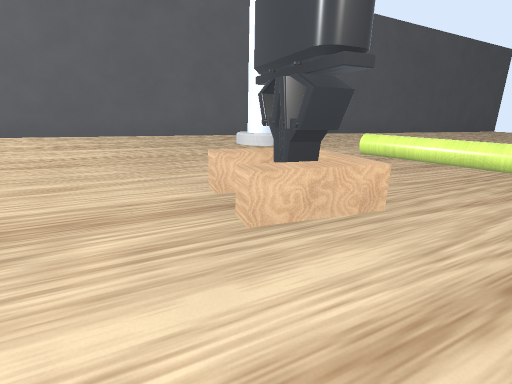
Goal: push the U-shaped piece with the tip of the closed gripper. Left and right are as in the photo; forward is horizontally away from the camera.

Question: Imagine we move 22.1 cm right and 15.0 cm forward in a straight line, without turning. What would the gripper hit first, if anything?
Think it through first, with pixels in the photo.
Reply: Path of the gripper's tip: [295, 163] to [465, 146]
Height above the table: 2.3 cm to 2.3 cm
After 0.9 cm, a finger hits the U-shaped piece at [320, 162].
Answer: The U-shaped piece
